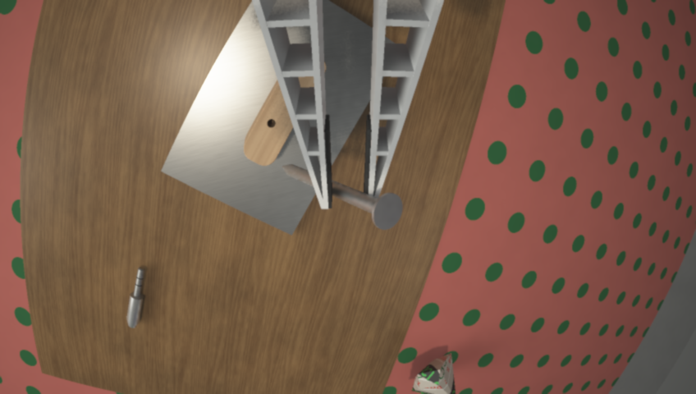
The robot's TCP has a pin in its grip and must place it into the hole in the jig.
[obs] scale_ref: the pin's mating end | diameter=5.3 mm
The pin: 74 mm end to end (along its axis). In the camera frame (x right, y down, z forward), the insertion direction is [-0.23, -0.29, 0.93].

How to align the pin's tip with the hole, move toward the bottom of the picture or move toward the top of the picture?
Up
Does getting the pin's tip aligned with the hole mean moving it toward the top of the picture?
Yes
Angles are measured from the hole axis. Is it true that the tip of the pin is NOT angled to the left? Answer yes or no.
no
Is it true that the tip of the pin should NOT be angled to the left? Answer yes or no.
yes
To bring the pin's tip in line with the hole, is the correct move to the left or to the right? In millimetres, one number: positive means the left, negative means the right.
1.3
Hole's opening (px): (271, 123)
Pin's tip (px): (282, 166)
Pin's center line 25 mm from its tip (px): (309, 177)
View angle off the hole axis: 6°
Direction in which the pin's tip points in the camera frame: [-0.57, -0.25, 0.78]
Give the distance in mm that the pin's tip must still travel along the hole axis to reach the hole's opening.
Unclear from nearly end-on: about 62 to 89 mm. A side view would help.
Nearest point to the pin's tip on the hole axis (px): (279, 142)
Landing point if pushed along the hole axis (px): (273, 139)
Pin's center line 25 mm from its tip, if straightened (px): (287, 179)
